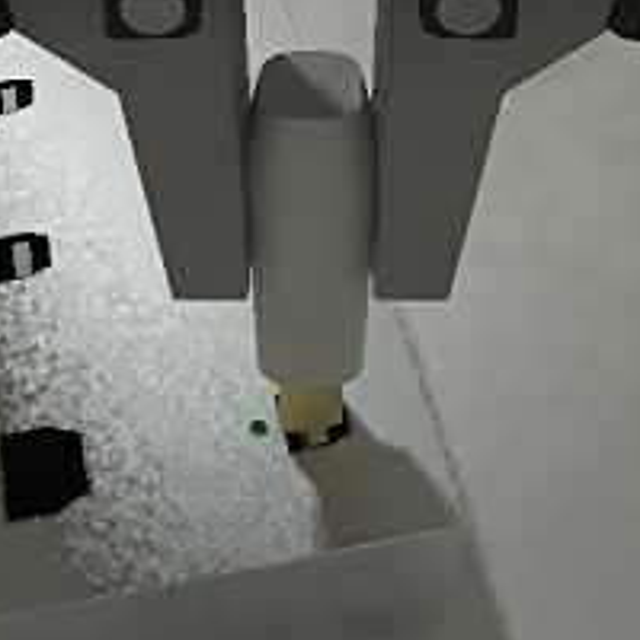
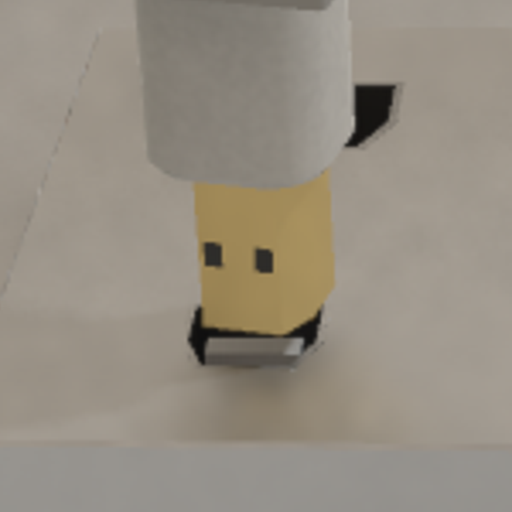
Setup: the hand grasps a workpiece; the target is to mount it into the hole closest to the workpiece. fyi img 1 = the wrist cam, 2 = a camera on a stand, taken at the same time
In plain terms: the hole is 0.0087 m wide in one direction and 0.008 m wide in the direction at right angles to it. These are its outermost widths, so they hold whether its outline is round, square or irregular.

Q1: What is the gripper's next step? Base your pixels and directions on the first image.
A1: Roll the workpiece 12.6° counterclockwise, as seen from its rear end. Shift the workpiece 0.6 mm closer to the camera. Then push it straight in.
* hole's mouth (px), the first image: (313, 417)
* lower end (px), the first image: (310, 404)
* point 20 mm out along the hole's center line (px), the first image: (314, 314)
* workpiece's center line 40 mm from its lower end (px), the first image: (310, 161)
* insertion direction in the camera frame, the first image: [0.00, 0.47, 0.88]
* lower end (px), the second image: (261, 307)
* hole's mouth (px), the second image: (253, 335)
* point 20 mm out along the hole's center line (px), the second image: (235, 66)
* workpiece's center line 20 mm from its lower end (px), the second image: (244, 37)
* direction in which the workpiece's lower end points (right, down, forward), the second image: [0.04, 0.91, 0.42]
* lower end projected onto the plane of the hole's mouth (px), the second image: (263, 333)
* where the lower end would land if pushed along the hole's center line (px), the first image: (310, 413)
